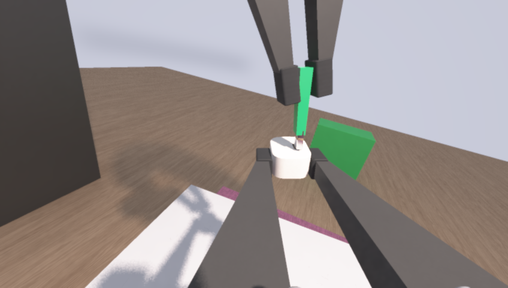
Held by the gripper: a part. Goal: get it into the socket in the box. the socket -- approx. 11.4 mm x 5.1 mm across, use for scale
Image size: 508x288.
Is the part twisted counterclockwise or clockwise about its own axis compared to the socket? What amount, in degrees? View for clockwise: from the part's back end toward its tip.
Can't tell exactly from this view: probably between 3.0° clockwise and 29.0° counterclockwise. I'd look again from closer, or from another side.

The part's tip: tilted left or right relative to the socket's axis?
Right

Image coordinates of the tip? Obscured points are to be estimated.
(297, 147)

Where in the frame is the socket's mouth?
(296, 146)

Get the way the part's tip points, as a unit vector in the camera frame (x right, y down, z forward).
[0.02, 0.92, 0.39]

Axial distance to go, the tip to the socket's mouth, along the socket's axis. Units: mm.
1.7 mm

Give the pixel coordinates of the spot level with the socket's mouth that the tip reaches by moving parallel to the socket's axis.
(297, 149)

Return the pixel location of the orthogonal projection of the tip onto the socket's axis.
(296, 144)
